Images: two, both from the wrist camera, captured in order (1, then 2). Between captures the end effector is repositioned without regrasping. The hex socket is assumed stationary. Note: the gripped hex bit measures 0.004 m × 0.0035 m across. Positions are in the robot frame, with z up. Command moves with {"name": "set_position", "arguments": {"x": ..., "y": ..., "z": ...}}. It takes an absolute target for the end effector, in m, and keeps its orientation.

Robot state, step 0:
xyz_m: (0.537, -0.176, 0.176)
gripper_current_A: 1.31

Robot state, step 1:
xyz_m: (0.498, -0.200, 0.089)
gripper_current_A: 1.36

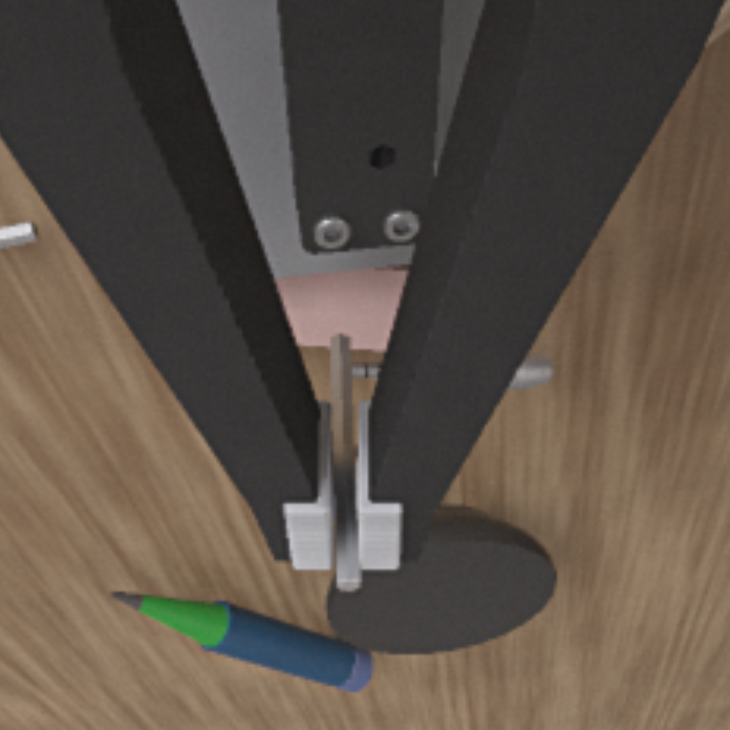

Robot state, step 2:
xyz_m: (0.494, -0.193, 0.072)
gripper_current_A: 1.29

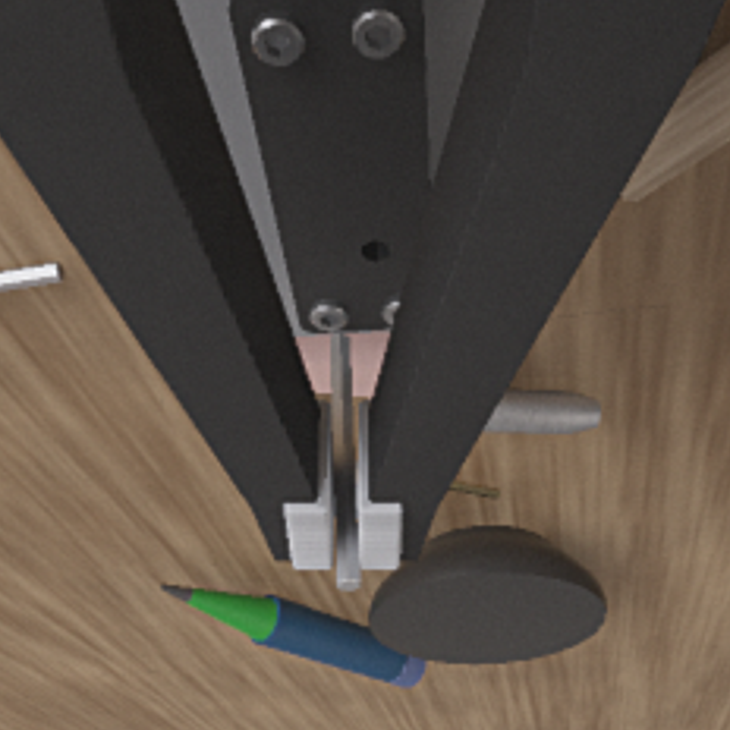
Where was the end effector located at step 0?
(0.537, -0.176, 0.176)
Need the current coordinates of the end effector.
(0.494, -0.193, 0.072)
